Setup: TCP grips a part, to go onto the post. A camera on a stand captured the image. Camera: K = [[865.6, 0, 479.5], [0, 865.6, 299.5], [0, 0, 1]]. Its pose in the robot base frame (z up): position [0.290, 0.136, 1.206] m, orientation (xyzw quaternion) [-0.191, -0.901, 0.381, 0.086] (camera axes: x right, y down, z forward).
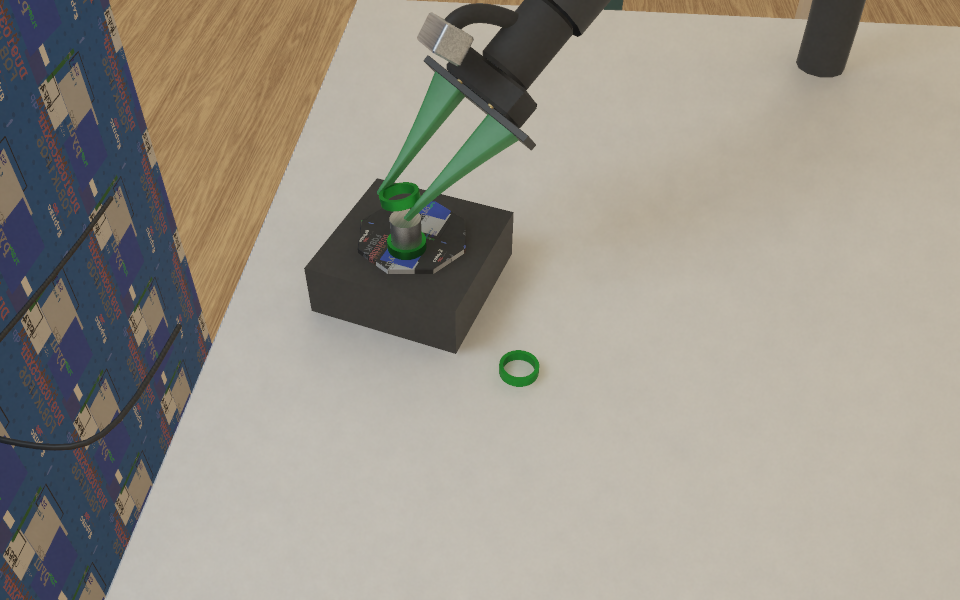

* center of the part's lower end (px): (401, 201)
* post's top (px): (405, 218)
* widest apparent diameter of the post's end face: 31 px
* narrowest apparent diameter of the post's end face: 19 px
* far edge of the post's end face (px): (404, 208)
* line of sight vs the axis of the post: 51°
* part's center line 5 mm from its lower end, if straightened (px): (400, 196)
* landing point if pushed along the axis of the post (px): (402, 218)
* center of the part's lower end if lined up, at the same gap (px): (404, 201)
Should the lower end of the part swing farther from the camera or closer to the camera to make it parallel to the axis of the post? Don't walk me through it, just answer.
farther
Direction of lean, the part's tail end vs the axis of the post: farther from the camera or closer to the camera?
farther
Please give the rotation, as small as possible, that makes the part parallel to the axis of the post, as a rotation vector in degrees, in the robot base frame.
[-12, -5, 0]
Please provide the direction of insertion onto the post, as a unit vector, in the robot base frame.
[0.00, 0.00, -1.00]
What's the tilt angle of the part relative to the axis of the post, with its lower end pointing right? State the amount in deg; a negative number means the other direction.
+9
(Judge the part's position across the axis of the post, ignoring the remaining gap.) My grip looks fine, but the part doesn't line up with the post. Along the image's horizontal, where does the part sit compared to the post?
To the left of it.
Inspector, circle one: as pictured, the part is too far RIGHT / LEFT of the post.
Left
